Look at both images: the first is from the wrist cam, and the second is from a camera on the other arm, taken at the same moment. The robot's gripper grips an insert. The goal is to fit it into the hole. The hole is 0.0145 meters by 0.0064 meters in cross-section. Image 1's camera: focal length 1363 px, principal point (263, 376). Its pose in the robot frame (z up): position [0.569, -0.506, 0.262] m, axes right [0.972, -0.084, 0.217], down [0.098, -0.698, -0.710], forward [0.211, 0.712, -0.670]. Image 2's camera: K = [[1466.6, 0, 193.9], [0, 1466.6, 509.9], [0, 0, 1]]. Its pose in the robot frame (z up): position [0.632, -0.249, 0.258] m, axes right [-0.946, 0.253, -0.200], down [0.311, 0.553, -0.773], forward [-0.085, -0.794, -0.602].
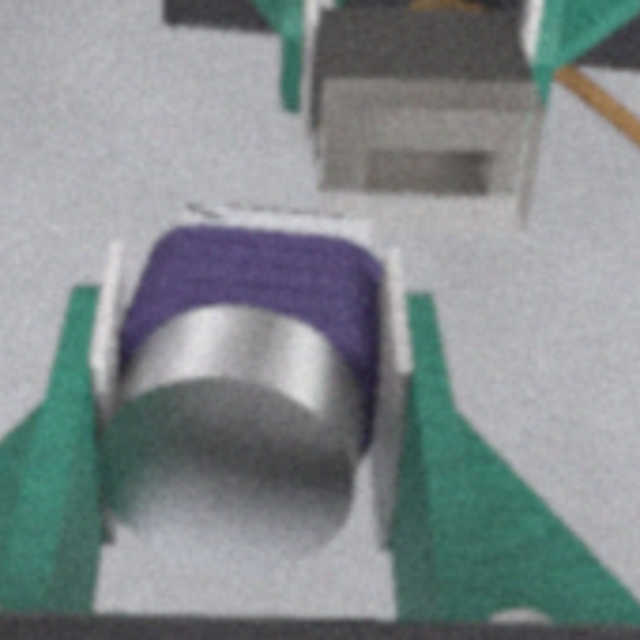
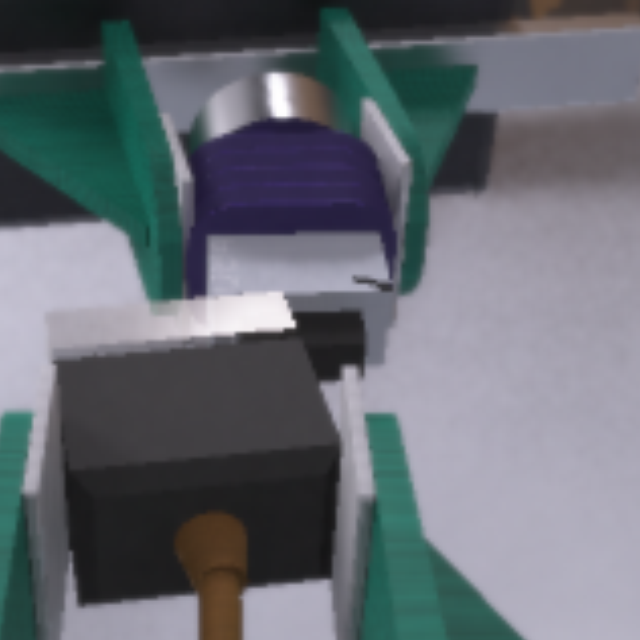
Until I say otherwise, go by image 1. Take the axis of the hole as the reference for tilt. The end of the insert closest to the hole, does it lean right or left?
It leans right.
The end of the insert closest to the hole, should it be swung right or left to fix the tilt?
It should be swung left.
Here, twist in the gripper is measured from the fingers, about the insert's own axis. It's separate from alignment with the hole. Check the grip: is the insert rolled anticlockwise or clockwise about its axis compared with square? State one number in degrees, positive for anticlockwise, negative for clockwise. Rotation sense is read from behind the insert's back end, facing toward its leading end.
-1
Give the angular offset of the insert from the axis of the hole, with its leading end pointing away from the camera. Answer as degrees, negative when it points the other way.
6
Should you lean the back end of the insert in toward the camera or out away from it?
away
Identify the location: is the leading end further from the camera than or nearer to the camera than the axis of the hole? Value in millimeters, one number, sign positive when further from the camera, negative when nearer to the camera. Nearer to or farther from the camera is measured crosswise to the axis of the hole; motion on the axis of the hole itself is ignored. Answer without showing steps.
2.5
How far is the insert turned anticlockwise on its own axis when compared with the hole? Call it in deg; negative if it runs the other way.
-1
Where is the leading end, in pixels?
(283, 230)
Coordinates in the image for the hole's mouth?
(428, 174)
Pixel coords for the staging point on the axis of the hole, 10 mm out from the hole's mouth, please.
(436, 222)
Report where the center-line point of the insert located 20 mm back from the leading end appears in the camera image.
(261, 322)
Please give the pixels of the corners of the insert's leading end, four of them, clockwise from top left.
(227, 204), (341, 215), (338, 256), (226, 245)
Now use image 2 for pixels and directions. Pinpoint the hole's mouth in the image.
(165, 368)
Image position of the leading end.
(305, 364)
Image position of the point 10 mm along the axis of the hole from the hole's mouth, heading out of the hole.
(152, 317)
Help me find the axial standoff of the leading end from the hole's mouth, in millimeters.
5.2 mm
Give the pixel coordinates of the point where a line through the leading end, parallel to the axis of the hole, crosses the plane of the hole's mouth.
(315, 391)
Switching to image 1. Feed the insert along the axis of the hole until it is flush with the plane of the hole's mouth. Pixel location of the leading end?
(283, 206)
